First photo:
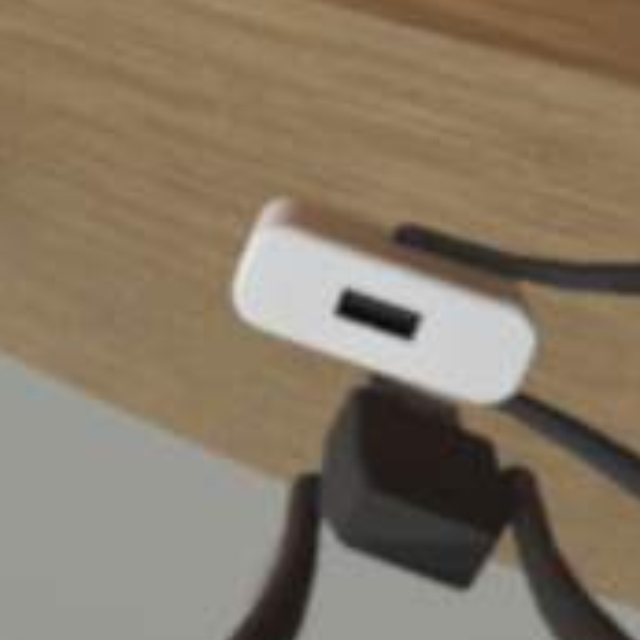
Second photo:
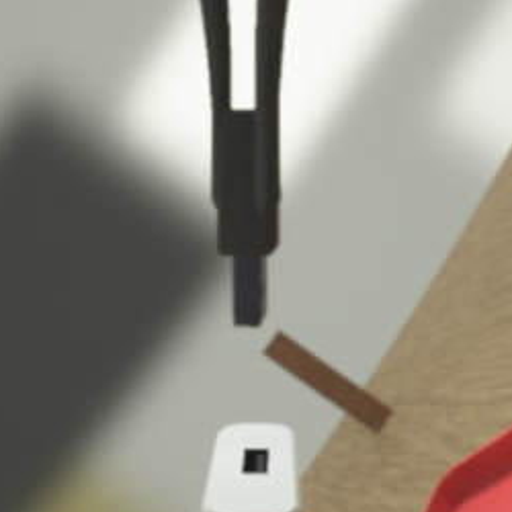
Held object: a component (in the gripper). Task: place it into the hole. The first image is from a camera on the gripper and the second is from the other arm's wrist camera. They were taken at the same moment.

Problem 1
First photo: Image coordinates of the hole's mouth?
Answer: (378, 315)
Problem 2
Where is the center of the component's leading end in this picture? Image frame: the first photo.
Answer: (407, 402)
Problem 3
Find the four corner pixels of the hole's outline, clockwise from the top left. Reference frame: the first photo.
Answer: (343, 285), (424, 314), (412, 343), (331, 315)
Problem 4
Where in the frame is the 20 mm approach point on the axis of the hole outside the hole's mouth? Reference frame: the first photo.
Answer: (378, 363)
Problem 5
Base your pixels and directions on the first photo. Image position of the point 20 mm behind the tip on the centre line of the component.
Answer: (412, 473)
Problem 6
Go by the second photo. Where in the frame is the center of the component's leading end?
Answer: (250, 319)
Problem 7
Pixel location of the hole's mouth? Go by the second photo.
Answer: (255, 460)
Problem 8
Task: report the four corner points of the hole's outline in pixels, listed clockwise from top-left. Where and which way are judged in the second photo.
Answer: (244, 448), (269, 448), (268, 474), (241, 473)
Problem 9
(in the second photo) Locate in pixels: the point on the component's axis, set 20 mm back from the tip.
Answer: (250, 203)
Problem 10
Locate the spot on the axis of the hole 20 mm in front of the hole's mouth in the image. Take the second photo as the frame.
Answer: (256, 358)
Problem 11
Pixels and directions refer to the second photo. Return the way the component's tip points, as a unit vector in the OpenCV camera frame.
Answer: [0.00, 1.00, 0.05]
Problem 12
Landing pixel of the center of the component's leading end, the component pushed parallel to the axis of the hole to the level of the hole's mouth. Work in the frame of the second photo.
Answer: (250, 468)
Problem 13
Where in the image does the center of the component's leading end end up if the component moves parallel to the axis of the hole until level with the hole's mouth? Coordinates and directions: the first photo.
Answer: (402, 329)
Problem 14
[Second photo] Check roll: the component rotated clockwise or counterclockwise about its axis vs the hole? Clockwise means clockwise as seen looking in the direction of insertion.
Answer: Clockwise
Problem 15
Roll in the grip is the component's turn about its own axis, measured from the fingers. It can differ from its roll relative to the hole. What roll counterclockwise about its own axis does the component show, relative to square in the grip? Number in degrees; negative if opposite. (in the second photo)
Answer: -28
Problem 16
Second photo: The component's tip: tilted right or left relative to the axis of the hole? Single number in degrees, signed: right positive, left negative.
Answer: 0
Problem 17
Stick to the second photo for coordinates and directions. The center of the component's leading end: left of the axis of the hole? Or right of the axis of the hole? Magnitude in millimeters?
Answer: Left, 0.9 mm
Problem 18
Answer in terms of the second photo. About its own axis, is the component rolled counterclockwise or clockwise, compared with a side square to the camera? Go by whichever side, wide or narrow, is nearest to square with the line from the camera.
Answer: Clockwise
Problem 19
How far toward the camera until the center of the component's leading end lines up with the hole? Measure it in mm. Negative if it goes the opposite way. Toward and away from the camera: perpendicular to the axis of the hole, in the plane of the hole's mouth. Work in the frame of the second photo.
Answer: -4.0
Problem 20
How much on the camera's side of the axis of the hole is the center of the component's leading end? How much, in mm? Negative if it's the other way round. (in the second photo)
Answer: 4.0
